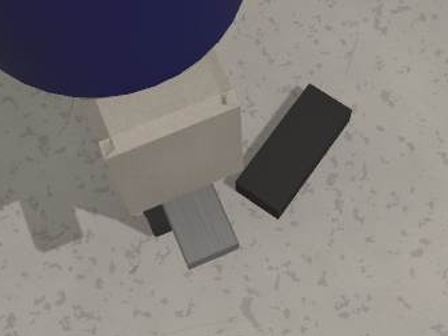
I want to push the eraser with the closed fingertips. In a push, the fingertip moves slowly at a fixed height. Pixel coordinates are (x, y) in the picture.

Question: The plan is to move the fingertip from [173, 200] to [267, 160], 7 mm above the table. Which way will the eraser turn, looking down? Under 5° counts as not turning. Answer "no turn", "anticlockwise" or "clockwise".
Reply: anticlockwise
